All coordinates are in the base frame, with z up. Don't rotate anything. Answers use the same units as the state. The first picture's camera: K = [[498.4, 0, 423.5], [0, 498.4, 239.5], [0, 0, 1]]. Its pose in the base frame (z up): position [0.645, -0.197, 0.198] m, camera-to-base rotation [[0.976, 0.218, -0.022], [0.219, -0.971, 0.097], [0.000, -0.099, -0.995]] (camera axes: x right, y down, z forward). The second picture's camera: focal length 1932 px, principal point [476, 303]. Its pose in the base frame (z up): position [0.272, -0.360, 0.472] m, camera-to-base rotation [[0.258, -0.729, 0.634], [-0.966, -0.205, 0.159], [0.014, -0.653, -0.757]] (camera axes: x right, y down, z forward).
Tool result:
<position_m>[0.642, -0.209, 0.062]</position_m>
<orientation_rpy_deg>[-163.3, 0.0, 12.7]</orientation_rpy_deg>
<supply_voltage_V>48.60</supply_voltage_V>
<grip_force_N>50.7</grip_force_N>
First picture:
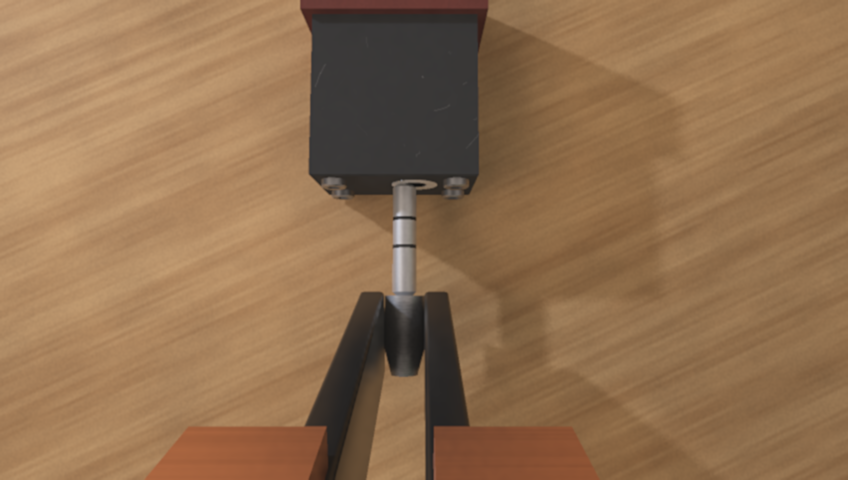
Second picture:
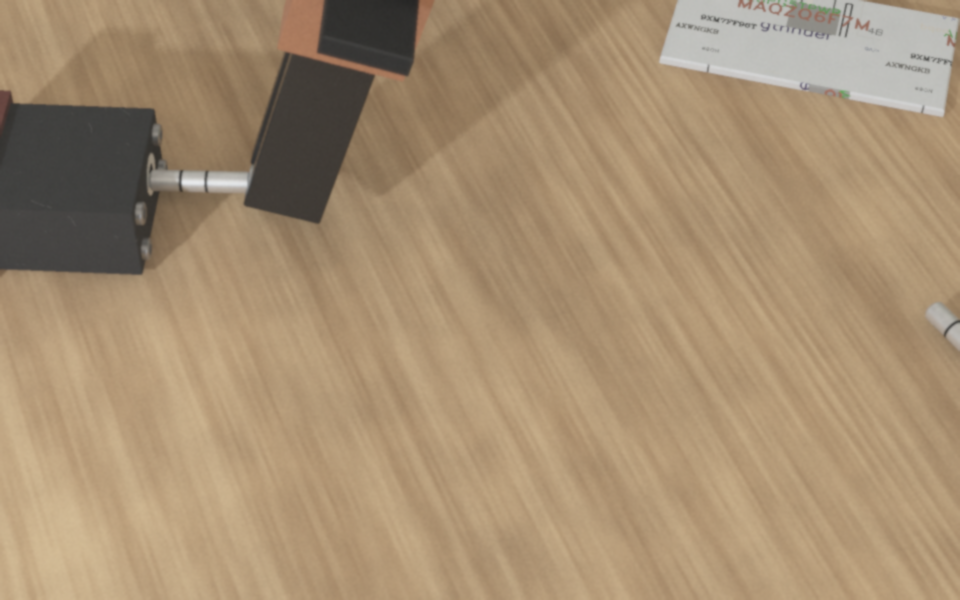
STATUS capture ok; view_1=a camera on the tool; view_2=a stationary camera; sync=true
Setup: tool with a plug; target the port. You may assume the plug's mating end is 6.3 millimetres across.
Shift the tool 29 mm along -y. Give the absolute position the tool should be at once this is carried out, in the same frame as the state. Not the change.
[0.642, -0.238, 0.062]
